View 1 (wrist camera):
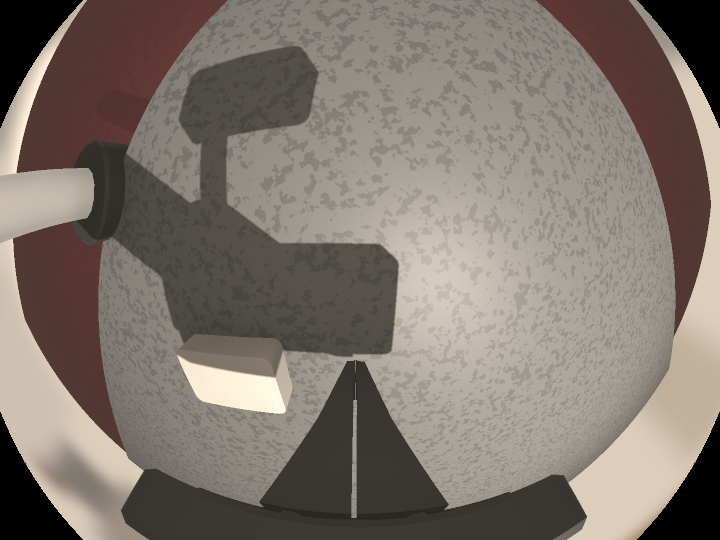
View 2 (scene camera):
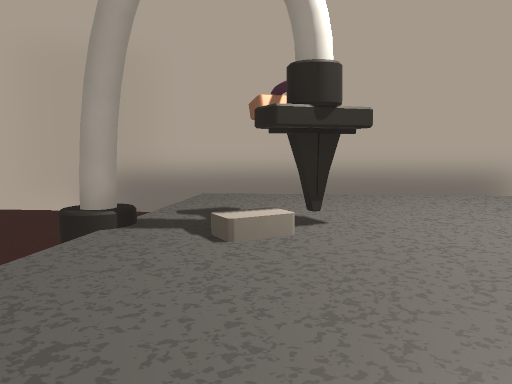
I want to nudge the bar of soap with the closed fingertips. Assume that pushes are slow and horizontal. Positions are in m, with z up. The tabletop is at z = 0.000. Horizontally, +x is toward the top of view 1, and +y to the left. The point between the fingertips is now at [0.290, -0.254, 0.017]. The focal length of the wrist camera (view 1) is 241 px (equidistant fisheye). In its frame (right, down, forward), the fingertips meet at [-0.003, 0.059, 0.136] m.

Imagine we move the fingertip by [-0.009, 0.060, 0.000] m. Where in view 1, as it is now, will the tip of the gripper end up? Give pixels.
[263, 374]

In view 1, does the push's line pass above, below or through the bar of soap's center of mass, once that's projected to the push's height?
Through it

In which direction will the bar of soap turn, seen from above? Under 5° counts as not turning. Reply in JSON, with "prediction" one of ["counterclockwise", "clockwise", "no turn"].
{"prediction": "no turn"}

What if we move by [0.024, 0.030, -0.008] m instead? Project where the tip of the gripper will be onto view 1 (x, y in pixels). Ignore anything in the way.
[304, 328]

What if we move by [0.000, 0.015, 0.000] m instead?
[331, 368]

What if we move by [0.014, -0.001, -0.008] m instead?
[357, 343]

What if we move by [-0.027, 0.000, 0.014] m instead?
[355, 415]
